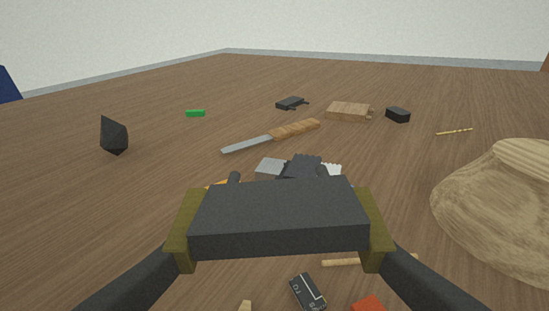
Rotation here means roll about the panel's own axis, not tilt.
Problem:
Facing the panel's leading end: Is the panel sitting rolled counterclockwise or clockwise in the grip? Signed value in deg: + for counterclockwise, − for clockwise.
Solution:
-4
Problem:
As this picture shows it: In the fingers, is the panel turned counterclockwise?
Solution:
Yes
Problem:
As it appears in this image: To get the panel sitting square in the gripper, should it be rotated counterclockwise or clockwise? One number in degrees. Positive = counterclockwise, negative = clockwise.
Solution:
-4
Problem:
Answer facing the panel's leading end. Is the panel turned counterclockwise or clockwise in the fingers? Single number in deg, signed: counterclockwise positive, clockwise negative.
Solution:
-4
